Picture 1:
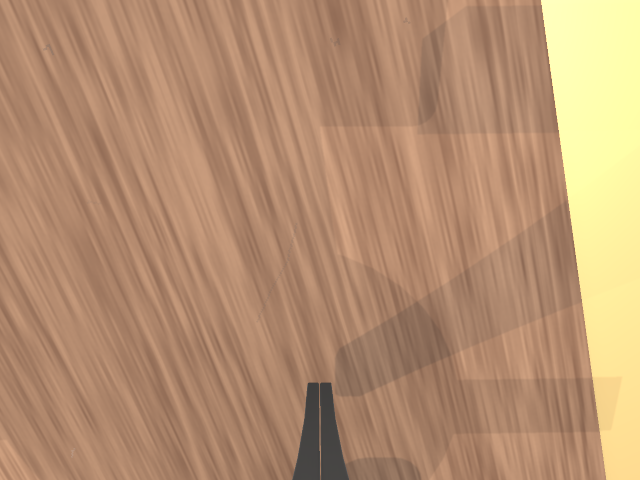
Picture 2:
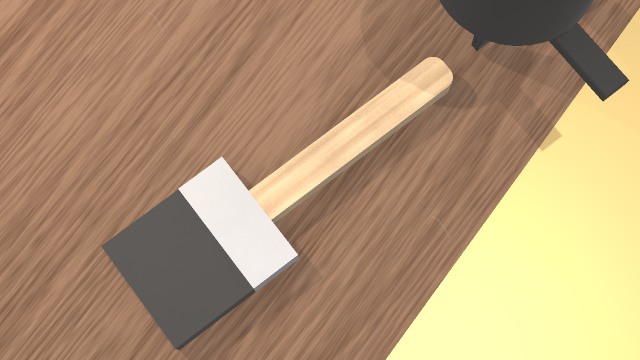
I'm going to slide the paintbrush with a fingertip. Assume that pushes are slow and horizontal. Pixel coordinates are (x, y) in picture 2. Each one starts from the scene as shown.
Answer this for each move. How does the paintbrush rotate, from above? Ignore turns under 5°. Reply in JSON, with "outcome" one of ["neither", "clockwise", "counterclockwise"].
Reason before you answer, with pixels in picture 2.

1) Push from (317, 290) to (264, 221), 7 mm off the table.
Center of mass: (257, 210)
Looking along the push, its line passes 1 mm left of the center of mass.
That leaves almost no lever to turn it.
Answer: {"outcome": "neither"}

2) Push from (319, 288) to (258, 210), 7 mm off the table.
Center of mass: (257, 210)
The line of the push goes through the center of mass.
That leaves almost no lever to turn it.
Answer: {"outcome": "neither"}

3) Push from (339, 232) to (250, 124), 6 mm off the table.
Center of mass: (257, 210)
Looking along the push, its line passes 24 mm right of the center of mass.
Pushing on the right turns it counterclockwise.
Answer: {"outcome": "counterclockwise"}
